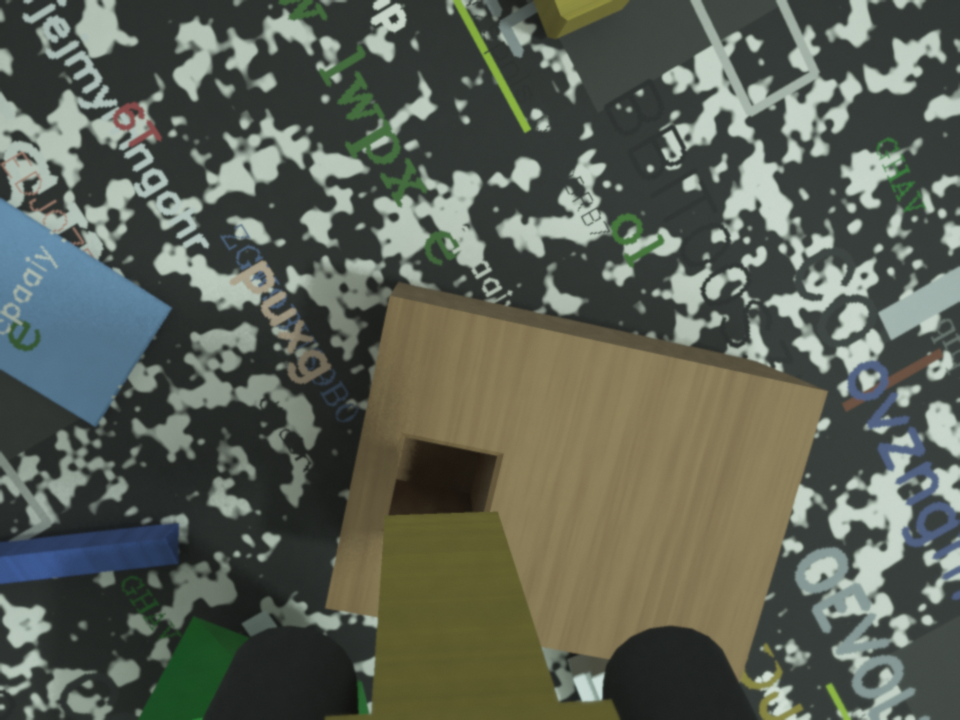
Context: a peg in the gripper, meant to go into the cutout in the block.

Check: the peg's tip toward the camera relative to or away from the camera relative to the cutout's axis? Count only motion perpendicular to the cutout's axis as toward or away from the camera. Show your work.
Tip at (441, 563), cutout at (441, 492)
Gap along the axis ≈ 21.6 mm
Pushed straight in, it lands at (440, 504)
Its miss has a component of 11.7 px away from the camera
Scale that way ≈ 6.15 px/mm
Offset = 11.7 / 6.15 = 1.9 mm
=> away

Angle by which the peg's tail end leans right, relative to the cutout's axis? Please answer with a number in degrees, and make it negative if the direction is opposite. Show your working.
Tip at (441, 563)
20 mm back along its center line: (450, 646)
If it were straight, that would be at (443, 646)
The difference has a component of 7.3 px right
At about 9.71 px/mm, that's 7.3 / 9.71 = 0.8 mm
Its tail end leans asin(0.8 / 20) = 2° that way, so its tip points left
=> 2

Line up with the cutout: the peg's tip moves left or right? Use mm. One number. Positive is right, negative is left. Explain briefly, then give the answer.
Tip at (441, 563), cutout at (441, 492)
Gap along the axis ≈ 21.6 mm
Pushed straight in, it lands at (440, 504)
Its miss has a component of 1.1 px left
Scale that way ≈ 6.45 px/mm
Offset = 1.1 / 6.45 = 0.2 mm
=> 0.2

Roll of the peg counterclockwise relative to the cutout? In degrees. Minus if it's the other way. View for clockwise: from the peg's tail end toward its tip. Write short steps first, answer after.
Across its tip, its midline runs from (393, 565) to (489, 561)
Matched to the cutout, that would run from (394, 555) to (488, 571)
So it's rolled about 13° counterclockwise
=> 13

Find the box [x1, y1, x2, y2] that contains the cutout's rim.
[385, 438, 497, 544]

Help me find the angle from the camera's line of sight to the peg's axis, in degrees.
25
